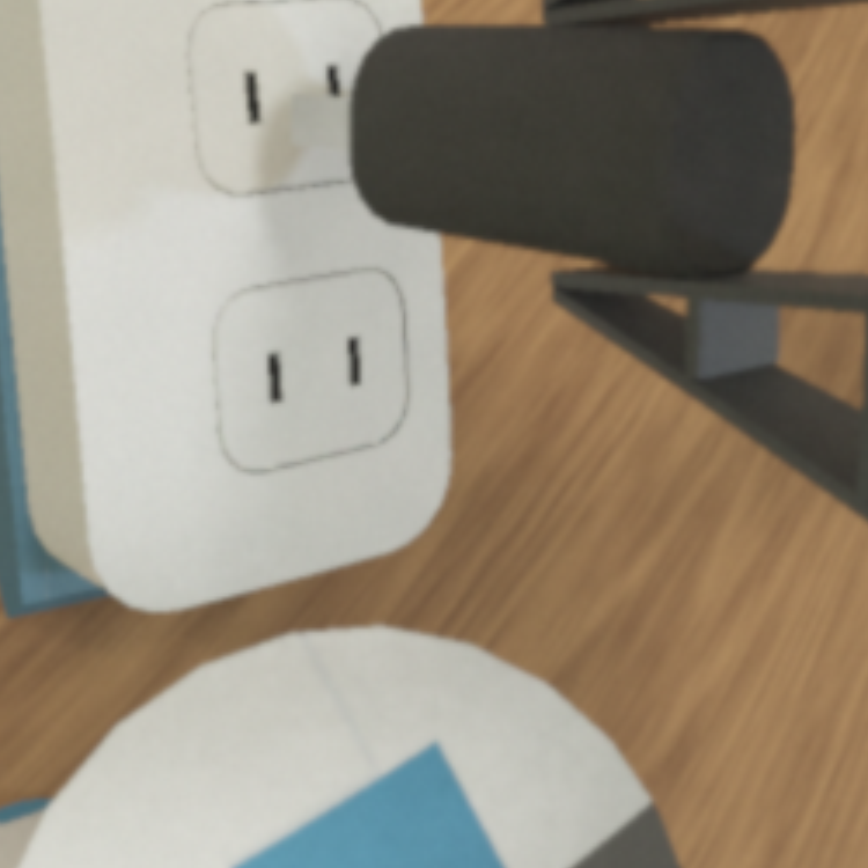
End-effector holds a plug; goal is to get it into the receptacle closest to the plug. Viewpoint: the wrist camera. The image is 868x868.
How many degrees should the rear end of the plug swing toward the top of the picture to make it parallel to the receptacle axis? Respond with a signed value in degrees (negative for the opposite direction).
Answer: 5
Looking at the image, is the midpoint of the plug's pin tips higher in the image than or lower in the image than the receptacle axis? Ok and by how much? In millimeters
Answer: Lower, 3.5 mm
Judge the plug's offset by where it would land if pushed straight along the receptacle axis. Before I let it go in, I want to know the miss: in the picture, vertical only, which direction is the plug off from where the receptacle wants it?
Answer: Down
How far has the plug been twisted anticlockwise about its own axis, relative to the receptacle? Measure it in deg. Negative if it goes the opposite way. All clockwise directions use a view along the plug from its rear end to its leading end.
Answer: -4
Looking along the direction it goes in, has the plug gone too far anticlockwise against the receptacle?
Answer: No
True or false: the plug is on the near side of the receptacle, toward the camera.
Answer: False
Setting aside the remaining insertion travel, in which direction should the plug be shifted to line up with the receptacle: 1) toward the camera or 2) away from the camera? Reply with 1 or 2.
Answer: 1
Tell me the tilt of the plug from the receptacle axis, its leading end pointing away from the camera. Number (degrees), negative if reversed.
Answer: -5
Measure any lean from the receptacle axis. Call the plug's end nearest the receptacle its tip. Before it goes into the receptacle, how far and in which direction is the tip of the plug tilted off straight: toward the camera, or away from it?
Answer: 5° toward the camera
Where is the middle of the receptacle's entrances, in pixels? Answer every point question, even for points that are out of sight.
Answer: [294, 93]
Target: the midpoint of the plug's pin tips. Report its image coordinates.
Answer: [333, 118]
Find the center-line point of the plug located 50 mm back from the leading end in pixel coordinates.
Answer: [636, 145]
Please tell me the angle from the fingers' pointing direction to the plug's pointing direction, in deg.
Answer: 6°
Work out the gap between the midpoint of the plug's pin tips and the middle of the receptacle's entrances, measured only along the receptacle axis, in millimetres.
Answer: 3.2 mm
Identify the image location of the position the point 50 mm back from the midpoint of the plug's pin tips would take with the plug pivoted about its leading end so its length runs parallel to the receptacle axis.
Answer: [609, 106]
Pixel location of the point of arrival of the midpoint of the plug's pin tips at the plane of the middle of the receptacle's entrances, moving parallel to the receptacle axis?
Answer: [319, 119]
